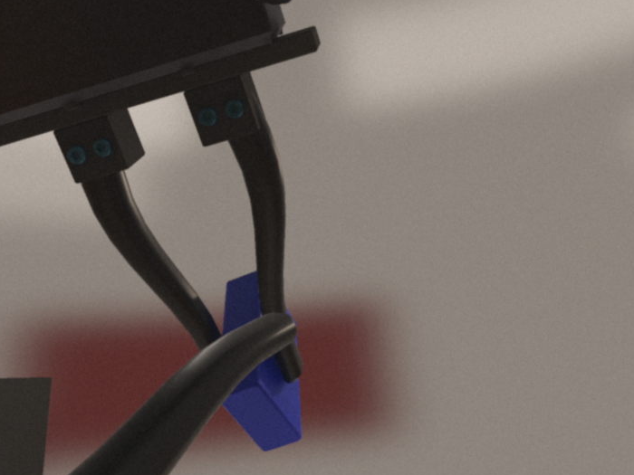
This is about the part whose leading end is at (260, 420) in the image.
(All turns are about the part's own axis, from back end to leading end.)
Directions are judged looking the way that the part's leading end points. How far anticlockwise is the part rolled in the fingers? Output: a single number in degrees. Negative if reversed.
-6
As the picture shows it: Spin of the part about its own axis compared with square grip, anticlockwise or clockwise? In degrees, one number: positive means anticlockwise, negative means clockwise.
6
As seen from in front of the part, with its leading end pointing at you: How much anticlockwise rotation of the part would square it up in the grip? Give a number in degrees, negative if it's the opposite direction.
-6
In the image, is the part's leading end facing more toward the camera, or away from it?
Toward
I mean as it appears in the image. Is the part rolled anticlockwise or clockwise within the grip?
Anticlockwise
